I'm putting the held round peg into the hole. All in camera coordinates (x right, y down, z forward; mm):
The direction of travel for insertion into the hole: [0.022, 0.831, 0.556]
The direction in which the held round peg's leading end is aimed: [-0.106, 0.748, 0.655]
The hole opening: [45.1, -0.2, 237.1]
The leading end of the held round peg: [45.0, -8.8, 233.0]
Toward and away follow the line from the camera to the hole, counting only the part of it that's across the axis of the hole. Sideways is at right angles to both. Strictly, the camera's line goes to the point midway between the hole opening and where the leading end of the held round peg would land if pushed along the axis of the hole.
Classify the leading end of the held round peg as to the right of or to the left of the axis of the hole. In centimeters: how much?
Left, 0.02 cm

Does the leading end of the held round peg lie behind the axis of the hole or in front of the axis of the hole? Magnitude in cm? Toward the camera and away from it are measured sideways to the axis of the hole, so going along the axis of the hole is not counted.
Behind, 0.14 cm

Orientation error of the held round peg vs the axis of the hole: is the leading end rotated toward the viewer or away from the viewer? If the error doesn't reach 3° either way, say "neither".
Away

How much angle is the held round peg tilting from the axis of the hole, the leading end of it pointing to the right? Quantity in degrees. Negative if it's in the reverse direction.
-9
